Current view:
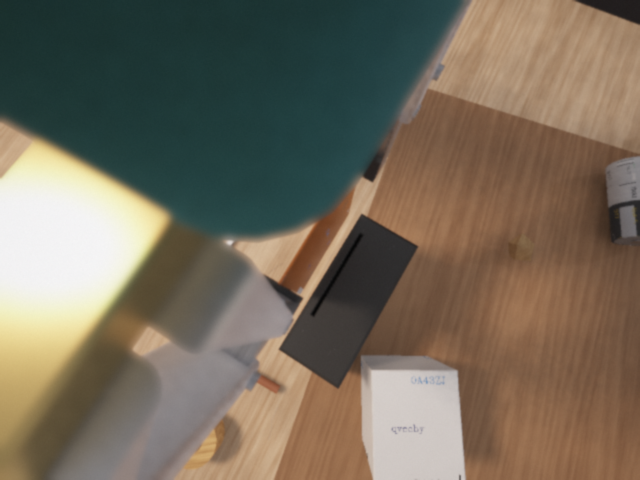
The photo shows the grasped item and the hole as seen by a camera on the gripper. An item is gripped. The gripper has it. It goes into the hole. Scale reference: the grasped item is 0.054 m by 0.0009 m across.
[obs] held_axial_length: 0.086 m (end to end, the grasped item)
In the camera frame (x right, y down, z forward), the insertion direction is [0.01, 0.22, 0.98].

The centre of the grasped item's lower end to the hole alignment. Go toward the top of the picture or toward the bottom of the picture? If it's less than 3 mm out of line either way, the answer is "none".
Down
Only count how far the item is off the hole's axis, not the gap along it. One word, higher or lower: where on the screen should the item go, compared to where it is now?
lower
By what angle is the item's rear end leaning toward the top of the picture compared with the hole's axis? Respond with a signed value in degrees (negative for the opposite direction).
-0.1
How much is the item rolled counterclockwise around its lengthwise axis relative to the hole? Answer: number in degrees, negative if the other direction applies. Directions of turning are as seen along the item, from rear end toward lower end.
0.7
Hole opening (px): [337, 273]
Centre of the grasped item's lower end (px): [324, 253]
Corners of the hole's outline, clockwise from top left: [359, 233], [362, 235], [314, 315], [311, 313]
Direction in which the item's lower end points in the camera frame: [0.01, 0.22, 0.98]
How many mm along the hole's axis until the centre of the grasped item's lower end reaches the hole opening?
Can't tell exactly when looking along the axis: roughly 0 to 20 mm. A side view would settle it.
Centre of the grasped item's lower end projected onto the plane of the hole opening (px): [324, 254]
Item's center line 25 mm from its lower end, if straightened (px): [324, 245]
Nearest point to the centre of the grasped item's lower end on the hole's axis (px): [337, 272]
